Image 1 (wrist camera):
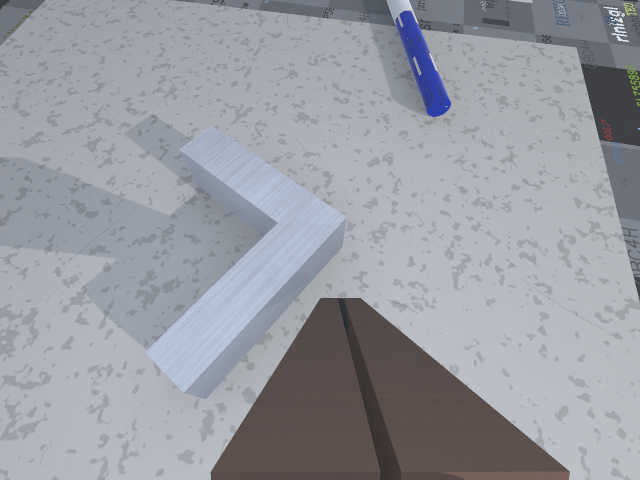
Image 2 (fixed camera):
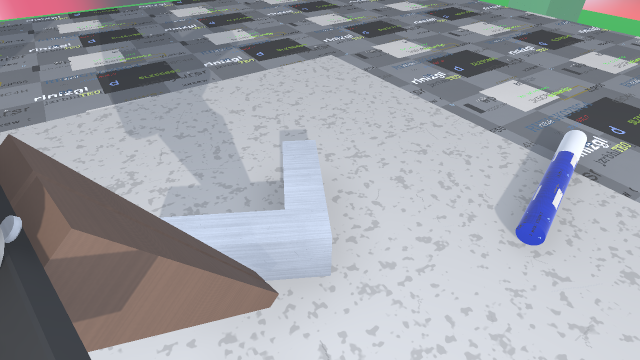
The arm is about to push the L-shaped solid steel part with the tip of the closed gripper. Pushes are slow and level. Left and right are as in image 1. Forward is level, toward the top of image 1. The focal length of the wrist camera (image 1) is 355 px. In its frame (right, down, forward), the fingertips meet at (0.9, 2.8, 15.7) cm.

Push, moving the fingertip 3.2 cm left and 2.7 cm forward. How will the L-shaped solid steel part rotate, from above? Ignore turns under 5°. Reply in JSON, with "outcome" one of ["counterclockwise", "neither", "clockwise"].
{"outcome": "neither"}
